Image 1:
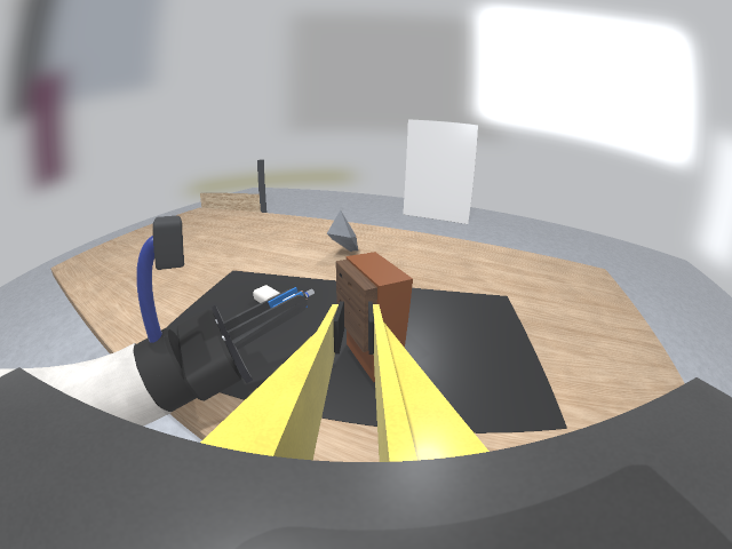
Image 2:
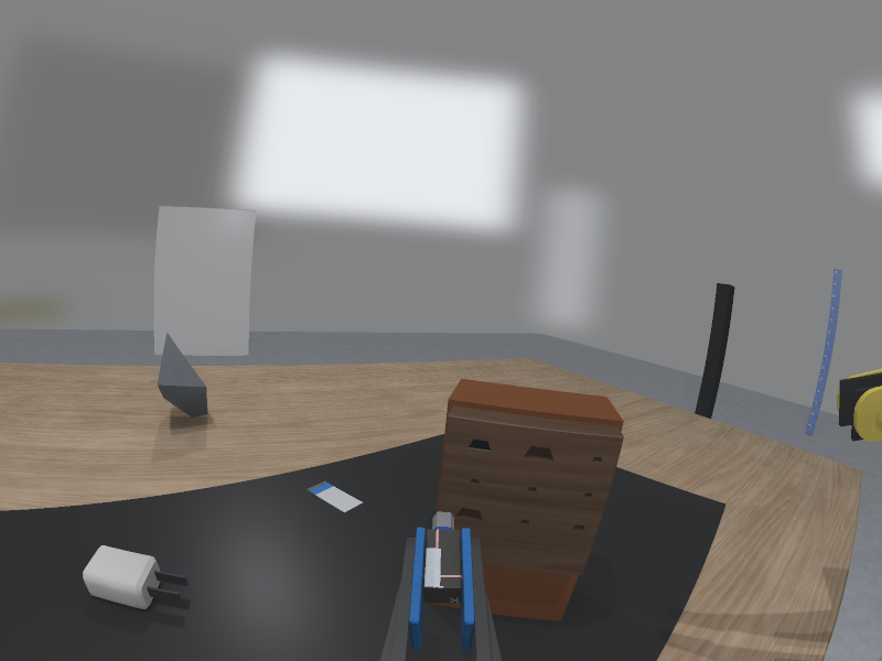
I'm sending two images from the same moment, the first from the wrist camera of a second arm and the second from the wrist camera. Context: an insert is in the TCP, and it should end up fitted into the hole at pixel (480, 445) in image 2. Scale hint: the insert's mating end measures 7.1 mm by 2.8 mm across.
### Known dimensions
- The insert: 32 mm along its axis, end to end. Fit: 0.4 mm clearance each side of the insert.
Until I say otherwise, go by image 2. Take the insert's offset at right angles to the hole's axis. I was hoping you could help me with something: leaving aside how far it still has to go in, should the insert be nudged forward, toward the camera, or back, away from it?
forward
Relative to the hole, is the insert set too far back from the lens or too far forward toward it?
Too far back from the lens, 16.1 mm.
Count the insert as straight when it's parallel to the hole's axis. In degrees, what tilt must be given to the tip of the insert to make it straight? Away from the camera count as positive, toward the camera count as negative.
+10°
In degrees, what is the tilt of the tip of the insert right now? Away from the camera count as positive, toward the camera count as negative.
-10°
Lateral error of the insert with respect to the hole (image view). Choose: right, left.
Left
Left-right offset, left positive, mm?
4.6 mm
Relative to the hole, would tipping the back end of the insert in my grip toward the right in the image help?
No
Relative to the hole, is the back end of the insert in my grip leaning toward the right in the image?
Yes
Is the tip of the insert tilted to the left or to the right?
The tip is tilted to the left.
